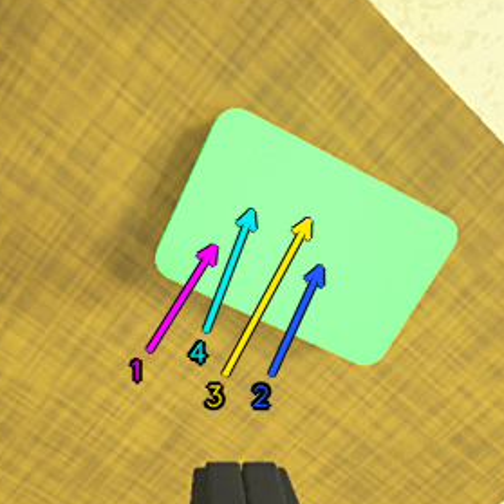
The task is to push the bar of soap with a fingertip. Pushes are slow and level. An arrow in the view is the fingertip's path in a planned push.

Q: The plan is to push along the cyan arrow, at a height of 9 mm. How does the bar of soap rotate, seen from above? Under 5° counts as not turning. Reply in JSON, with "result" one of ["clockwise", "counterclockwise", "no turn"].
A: {"result": "clockwise"}
